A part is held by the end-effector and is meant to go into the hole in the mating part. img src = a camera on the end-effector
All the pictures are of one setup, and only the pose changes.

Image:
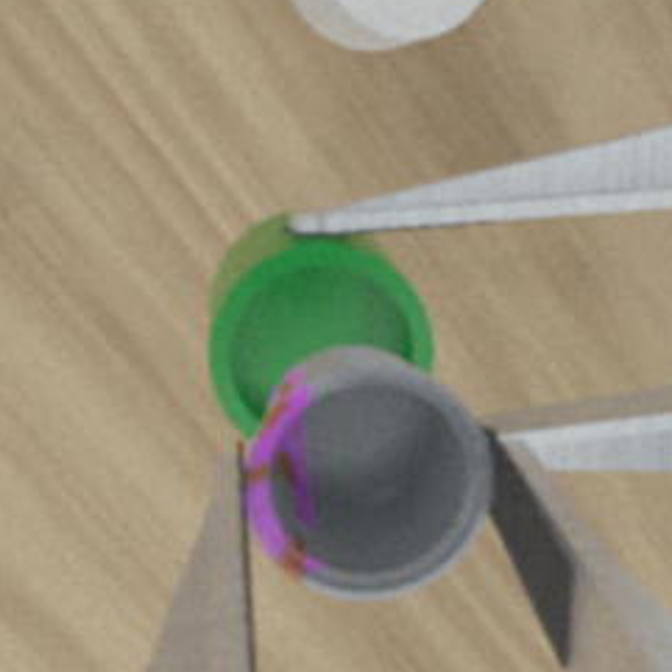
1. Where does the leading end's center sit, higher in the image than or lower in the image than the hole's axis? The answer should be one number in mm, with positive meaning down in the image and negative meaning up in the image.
-2.7
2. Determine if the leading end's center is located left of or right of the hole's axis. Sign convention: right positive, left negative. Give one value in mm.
-0.1
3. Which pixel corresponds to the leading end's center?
[352, 432]

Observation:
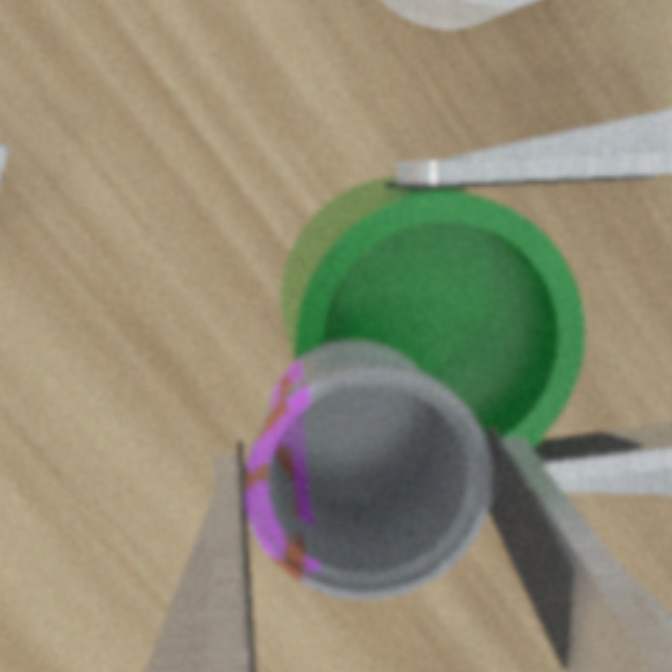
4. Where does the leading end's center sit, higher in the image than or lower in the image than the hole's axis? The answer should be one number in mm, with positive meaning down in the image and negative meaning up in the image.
10.1
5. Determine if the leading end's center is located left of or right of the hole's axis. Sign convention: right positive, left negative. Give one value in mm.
-11.9
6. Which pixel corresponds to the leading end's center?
[351, 426]

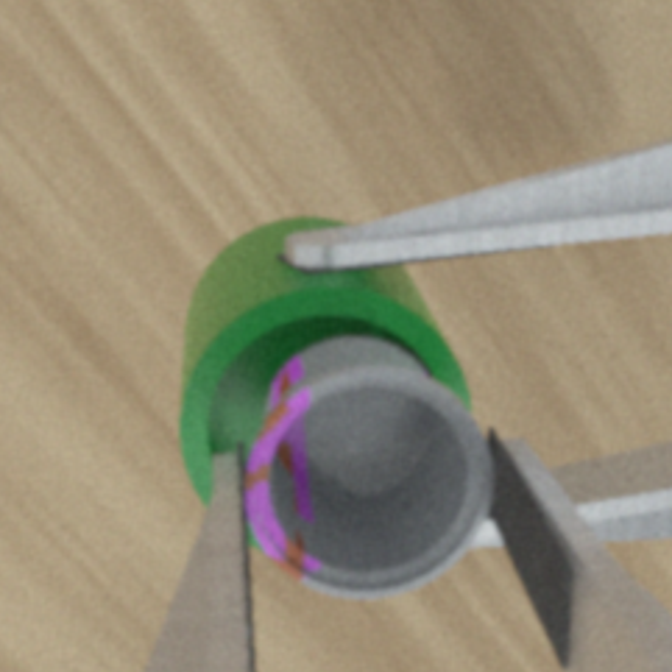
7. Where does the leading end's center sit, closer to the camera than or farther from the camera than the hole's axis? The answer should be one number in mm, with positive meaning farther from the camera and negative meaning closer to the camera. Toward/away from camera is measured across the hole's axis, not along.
-0.4
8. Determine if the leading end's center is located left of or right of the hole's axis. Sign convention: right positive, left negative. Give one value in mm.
3.3
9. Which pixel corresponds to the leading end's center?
[351, 422]

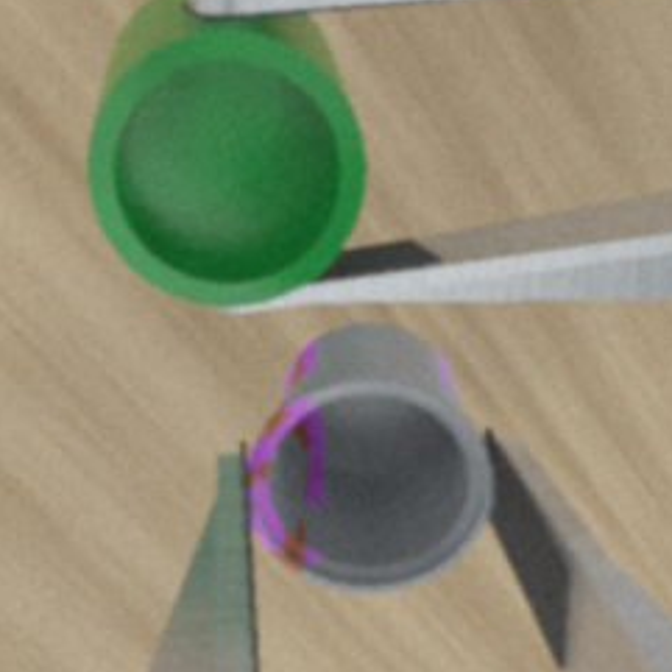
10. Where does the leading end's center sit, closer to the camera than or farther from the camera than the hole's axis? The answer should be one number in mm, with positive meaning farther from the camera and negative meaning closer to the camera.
23.6
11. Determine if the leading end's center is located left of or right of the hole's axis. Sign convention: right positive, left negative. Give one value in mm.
13.3
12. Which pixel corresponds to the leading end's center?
[368, 403]
